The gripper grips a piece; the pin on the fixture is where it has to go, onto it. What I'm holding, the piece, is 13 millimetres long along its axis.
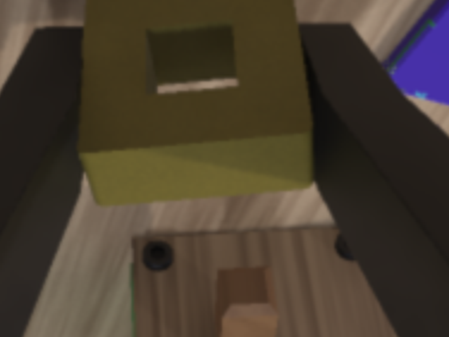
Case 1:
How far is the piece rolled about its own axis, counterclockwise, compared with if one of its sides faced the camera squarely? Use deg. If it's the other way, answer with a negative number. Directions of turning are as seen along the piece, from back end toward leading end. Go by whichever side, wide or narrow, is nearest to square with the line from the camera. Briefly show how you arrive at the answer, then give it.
Across its leading end, its midline runs from (98, 123) to (303, 103)
Square to the camera, that would run from (98, 131) to (302, 95)
So it's rolled about 6° clockwise
Answer: -6

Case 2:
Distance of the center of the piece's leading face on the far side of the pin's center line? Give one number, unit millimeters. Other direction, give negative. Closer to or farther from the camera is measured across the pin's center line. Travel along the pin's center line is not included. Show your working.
Leading end at (199, 113), pin at (247, 287)
Gap along the axis ≈ 45.8 mm
Pushed straight on, it lands at (196, 273)
Its miss has a component of 9.6 px away from the camera
Scale that way ≈ 4.79 px/mm
Offset = 9.6 / 4.79 = 2.0 mm
Answer: 2.0

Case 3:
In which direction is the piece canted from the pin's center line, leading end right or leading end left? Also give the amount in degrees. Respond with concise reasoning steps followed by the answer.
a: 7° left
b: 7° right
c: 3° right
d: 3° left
Leading end at (199, 113)
10 mm back along its center line: (192, 68)
If it were straight, that would be at (200, 67)
The difference has a component of 8.7 px left
At about 7.04 px/mm, that's 8.7 / 7.04 = 1.2 mm
Its back end leans asin(1.2 / 10) = 7° that way, so its leading end points right
Answer: b

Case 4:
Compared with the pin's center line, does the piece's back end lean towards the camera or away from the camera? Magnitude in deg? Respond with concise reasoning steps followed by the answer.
Leading end at (199, 113)
10 mm back along its center line: (192, 68)
If it were straight, that would be at (200, 67)
The difference has a component of 1.2 px towards the camera
At about 5.17 px/mm, that's 1.2 / 5.17 = 0.2 mm
Its back end leans asin(0.2 / 10) = 1° that way, so its leading end points away from the camera
Answer: towards, 1°

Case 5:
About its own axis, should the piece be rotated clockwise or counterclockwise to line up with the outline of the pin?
counterclockwise

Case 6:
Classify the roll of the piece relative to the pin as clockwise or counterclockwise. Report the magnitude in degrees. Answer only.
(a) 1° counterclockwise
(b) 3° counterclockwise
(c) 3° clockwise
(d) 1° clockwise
c

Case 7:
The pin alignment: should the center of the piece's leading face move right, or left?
right

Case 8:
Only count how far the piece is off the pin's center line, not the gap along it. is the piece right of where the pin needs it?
no

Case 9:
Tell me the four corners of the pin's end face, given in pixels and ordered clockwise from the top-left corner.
(226, 271), (264, 269), (268, 303), (230, 305)

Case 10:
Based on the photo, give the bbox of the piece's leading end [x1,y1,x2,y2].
[93, 29, 315, 208]

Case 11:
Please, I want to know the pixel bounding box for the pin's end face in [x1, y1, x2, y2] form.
[226, 269, 268, 305]

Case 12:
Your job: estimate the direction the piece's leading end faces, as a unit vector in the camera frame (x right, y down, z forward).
[0.14, 0.66, 0.74]

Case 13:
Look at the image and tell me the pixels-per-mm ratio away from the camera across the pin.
4.8

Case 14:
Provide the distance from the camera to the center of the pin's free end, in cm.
17.9 cm

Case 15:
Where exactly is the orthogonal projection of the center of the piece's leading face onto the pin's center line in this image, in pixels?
(263, 128)

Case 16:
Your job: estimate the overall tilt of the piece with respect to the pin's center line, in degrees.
7°
